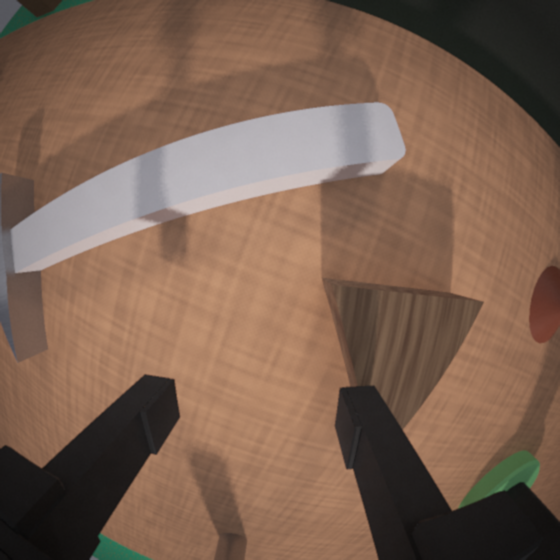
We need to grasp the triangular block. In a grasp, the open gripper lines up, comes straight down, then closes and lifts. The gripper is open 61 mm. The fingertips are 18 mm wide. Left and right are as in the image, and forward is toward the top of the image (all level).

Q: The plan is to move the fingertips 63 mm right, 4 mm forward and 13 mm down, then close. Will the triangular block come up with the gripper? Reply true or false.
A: true
